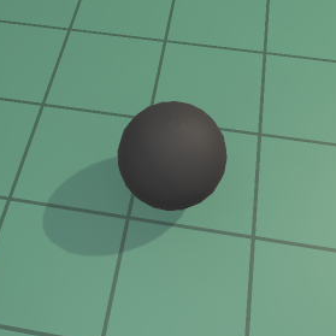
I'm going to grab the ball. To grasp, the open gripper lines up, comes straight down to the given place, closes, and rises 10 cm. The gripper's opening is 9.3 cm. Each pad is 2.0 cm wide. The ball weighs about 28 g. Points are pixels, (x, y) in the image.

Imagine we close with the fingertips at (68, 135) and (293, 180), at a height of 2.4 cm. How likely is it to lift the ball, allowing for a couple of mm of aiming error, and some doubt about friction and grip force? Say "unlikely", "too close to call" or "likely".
likely
